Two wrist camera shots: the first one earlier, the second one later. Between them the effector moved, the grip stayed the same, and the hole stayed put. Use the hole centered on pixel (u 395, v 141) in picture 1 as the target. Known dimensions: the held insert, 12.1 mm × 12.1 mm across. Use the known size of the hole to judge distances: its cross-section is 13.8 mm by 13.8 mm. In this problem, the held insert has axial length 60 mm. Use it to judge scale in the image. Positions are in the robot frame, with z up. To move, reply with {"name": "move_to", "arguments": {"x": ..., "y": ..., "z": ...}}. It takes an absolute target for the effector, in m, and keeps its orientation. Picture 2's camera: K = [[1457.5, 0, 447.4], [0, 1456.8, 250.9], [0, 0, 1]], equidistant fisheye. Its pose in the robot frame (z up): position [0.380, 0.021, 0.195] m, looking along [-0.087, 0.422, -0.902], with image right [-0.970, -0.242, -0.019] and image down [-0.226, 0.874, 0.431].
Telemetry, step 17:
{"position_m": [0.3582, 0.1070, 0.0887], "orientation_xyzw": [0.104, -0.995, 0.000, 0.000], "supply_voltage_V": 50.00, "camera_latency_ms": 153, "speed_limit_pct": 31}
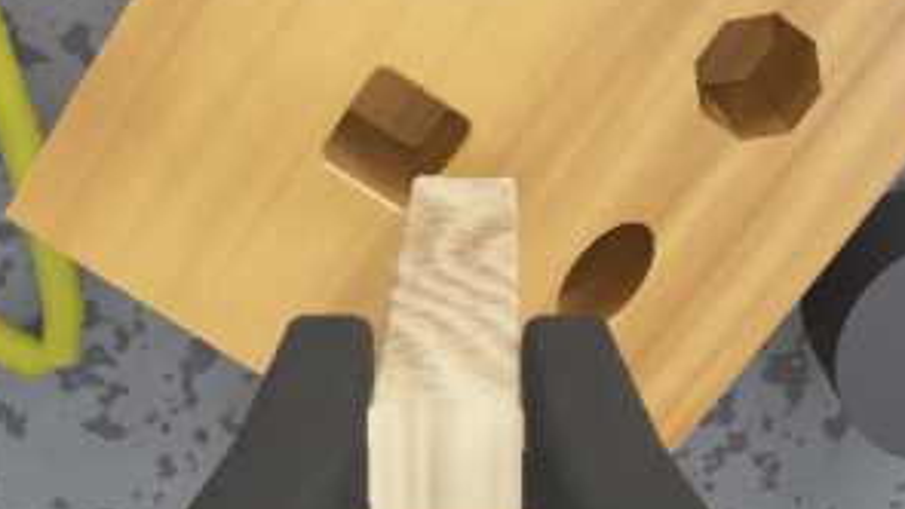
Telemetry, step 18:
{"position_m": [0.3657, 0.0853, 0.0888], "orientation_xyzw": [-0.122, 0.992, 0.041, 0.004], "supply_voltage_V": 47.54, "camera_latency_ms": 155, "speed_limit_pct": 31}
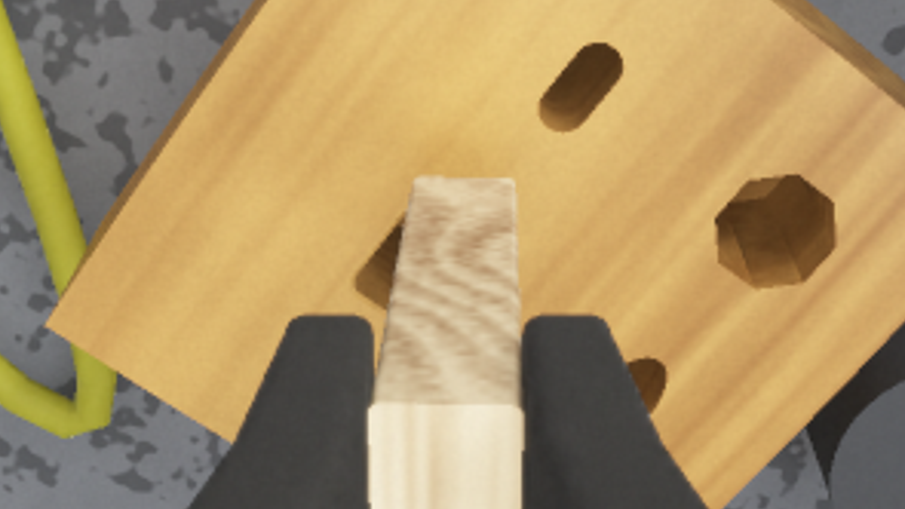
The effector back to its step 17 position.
{"name": "move_to", "arguments": {"x": 0.3582, "y": 0.1070, "z": 0.0887}}
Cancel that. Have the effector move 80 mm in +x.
{"name": "move_to", "arguments": {"x": 0.4457, "y": 0.0853, "z": 0.0888}}
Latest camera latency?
155 ms
